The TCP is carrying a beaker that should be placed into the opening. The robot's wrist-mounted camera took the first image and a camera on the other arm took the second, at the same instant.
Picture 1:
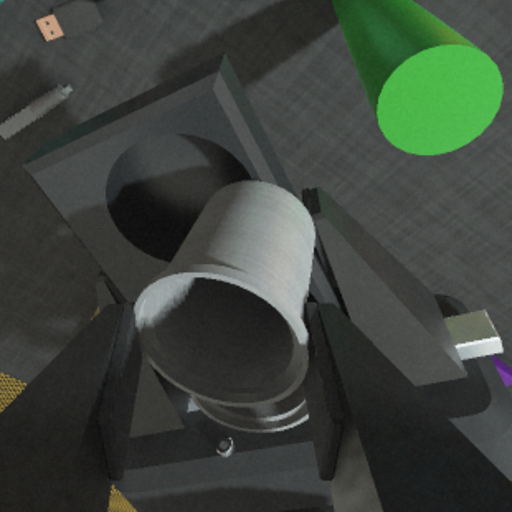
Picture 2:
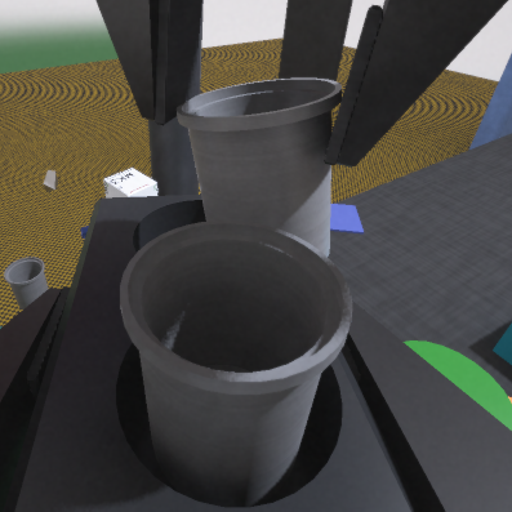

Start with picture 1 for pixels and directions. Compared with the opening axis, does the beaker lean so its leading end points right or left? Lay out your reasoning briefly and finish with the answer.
Leading end at [257, 231]
30 mm back along its center line: [220, 334]
If it were straight, that would be at [252, 338]
The difference has a component of 32.4 px left
At about 6.19 px/mm, that's 32.4 / 6.19 = 5.2 mm
Its tail end leans asin(5.2 / 30) = 10° that way, so its leading end points right
Answer: right

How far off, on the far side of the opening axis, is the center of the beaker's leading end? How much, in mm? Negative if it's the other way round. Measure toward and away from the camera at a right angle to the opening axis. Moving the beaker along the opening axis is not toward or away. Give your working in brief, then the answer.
Picture 1: leading end at [257, 231], opening at [181, 204]
Picture 2: leading end at [269, 246], opening at [202, 233]
Let g be the gap along the axis, d the offset away from picture 1's camera, and s the offset to the right in picture 1
s ≈ 17.3 mm
In picture 1 it looks 0.9 mm out along the axis: 0.55 g + 0.82 d - 0.12 s = 0.9
In picture 2 it looks -2.5 mm out along the axis: 0.82 g - 0.49 d - 0.28 s = -2.5
Solving: g = 3.6 mm, d = 1.2 mm
Answer: 1.2

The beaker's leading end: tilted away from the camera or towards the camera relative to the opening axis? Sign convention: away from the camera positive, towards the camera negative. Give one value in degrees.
-1
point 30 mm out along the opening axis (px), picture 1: [152, 299]
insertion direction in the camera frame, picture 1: [0.10, -0.49, 0.87]
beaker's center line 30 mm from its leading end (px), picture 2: [256, 108]
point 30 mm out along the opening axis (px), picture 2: [204, 112]
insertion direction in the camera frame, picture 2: [0.00, 0.87, 0.50]
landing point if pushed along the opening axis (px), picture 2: [267, 259]
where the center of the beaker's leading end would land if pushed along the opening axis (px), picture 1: [257, 221]

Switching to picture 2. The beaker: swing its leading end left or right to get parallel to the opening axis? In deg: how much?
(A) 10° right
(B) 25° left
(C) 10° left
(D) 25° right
C

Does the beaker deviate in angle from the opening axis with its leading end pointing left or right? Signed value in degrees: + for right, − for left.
10

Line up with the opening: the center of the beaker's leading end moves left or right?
left

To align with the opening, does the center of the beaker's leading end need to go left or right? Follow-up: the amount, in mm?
left, 15.3 mm
